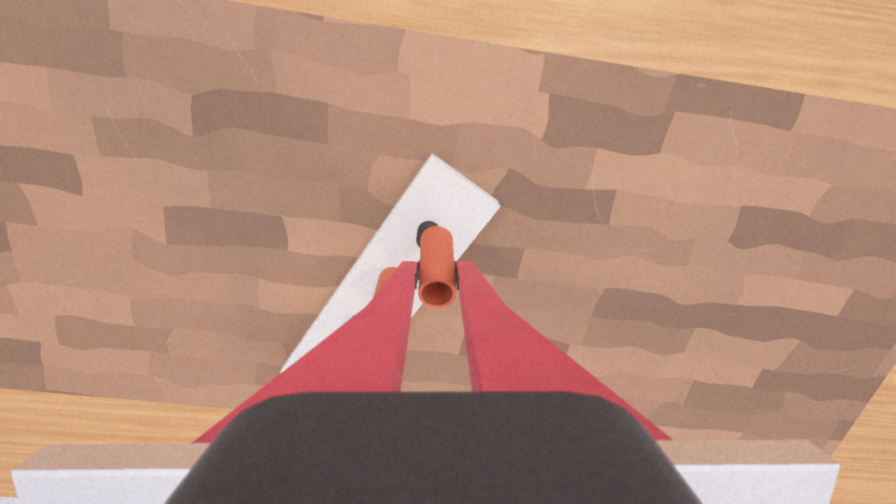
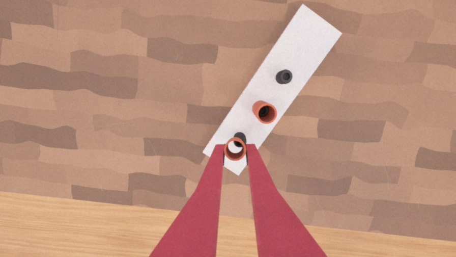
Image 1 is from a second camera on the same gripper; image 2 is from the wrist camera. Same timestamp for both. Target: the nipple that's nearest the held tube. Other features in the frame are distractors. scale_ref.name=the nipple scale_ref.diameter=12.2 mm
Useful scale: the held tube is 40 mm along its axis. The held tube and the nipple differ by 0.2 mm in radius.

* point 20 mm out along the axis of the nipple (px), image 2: (240, 148)
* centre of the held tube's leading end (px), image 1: (436, 239)
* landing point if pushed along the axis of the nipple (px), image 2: (235, 145)
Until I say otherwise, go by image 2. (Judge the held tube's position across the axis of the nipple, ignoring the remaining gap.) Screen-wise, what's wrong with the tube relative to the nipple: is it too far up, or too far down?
It's too far down on the screen.
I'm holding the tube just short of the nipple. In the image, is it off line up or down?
down
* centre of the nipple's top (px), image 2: (240, 142)
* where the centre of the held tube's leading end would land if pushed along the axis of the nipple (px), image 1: (436, 237)
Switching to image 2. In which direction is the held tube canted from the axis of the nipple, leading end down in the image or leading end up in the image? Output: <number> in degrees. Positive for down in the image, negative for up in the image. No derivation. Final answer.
12
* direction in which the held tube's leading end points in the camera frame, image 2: [0.04, 0.01, 1.00]
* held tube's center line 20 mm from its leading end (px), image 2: (235, 147)
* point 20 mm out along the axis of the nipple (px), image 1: (427, 259)
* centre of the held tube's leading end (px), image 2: (235, 145)
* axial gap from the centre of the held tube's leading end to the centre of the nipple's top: 2.3 mm
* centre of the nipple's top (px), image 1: (428, 242)
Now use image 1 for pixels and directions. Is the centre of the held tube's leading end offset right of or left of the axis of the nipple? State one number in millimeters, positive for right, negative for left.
4.2
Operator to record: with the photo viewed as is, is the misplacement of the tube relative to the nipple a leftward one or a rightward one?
Rightward
